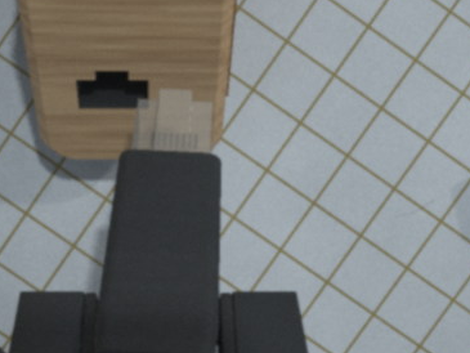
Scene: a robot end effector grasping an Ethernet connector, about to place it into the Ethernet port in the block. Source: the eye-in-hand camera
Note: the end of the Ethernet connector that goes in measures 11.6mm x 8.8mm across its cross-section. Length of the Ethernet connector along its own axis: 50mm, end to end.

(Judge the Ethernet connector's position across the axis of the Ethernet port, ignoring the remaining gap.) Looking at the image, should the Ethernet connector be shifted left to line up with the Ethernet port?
Yes
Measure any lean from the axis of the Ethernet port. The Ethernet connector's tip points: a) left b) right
b
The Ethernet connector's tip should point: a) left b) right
a
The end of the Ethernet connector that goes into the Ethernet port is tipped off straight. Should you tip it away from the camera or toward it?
toward
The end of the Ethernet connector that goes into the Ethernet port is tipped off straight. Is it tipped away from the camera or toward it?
away
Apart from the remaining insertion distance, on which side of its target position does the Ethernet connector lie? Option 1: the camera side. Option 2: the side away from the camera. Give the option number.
1
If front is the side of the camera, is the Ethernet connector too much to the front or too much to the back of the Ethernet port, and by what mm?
Too much to the front, 5.2 mm.
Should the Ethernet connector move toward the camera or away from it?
away
